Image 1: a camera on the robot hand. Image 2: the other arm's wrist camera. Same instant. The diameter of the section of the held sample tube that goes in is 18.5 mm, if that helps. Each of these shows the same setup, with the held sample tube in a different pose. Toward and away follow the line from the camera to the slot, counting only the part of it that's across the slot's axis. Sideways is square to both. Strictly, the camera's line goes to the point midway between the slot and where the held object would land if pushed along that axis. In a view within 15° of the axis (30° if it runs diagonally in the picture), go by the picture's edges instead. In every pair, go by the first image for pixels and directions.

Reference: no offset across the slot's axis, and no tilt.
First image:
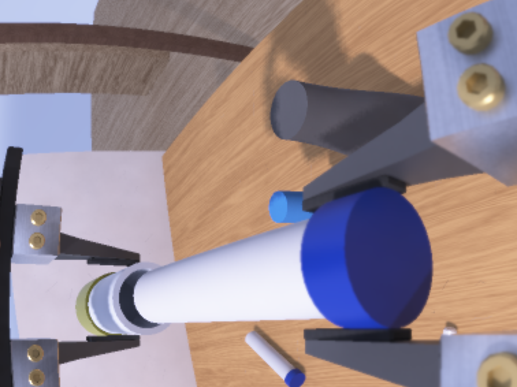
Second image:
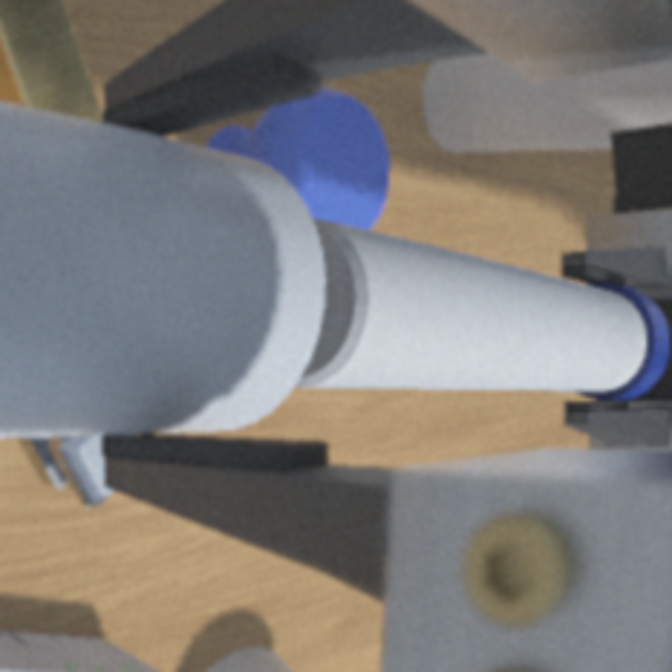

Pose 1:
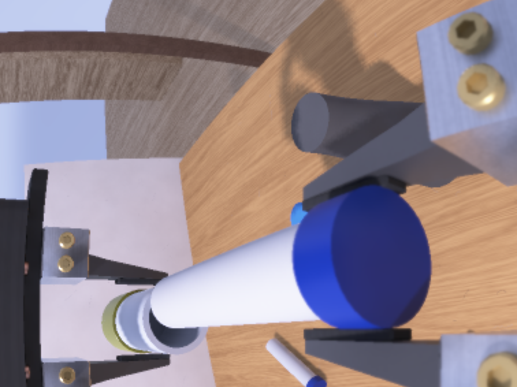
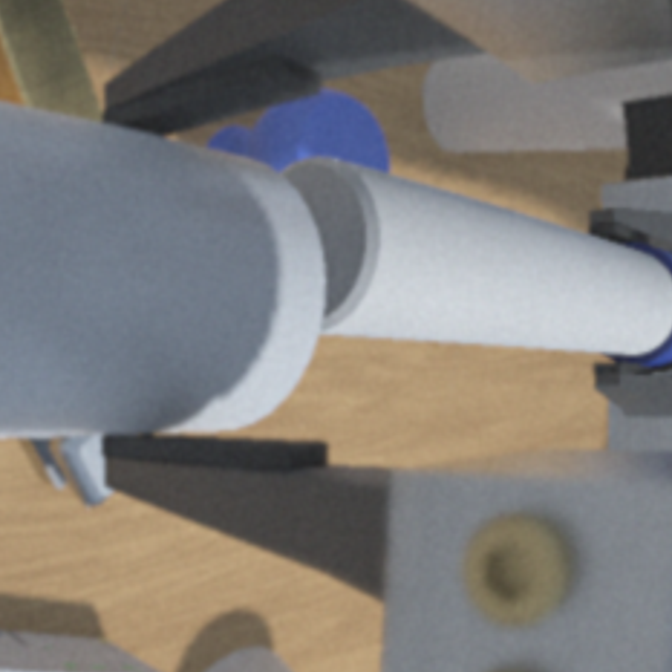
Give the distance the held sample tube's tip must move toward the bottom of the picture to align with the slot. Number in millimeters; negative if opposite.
5.9
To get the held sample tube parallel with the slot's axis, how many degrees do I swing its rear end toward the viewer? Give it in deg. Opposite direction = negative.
-2
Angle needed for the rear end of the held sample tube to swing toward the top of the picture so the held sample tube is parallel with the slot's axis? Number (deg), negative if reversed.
-1
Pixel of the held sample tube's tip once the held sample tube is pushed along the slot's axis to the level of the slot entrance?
(166, 303)

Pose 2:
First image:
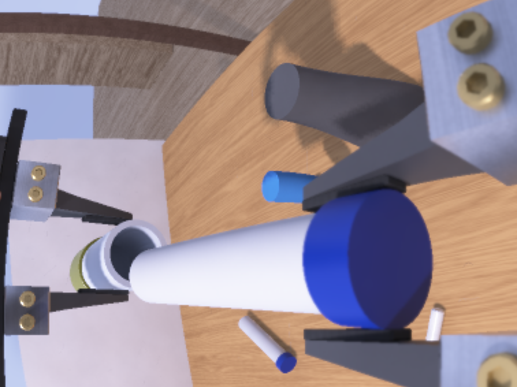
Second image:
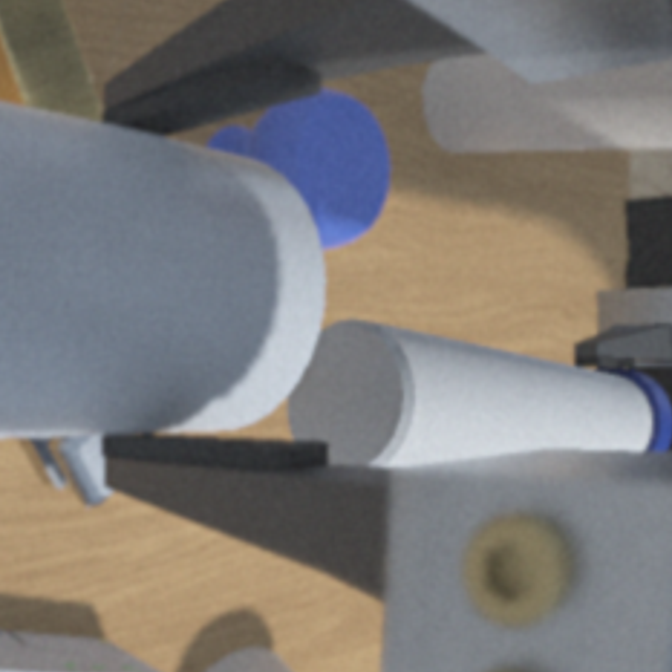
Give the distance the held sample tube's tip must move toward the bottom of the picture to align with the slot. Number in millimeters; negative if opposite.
-9.8
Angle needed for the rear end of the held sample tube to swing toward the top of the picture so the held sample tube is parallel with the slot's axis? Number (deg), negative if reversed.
3
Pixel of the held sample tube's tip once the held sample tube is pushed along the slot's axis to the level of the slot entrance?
(136, 280)

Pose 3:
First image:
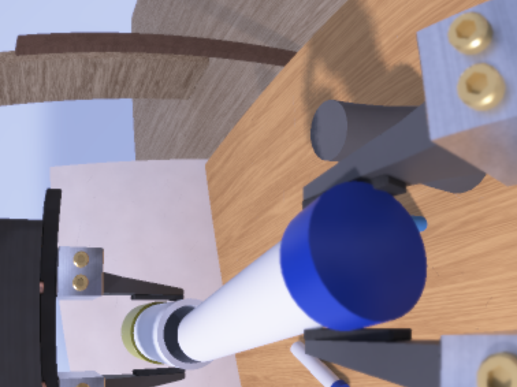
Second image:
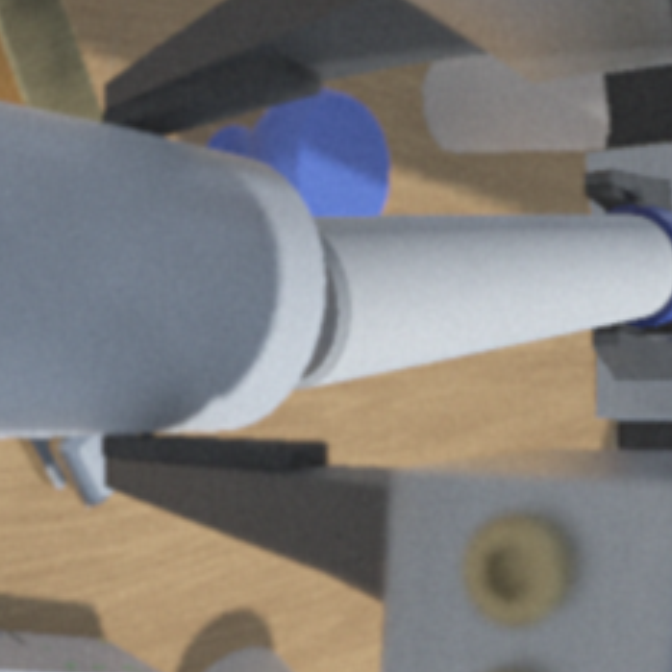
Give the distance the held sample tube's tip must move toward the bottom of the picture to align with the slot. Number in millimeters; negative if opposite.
-0.4
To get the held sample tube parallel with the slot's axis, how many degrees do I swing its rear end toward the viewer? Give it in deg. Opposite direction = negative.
-6
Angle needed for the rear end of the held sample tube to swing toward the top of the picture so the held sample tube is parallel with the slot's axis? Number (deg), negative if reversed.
-8
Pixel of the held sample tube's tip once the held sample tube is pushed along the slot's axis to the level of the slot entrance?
(192, 335)
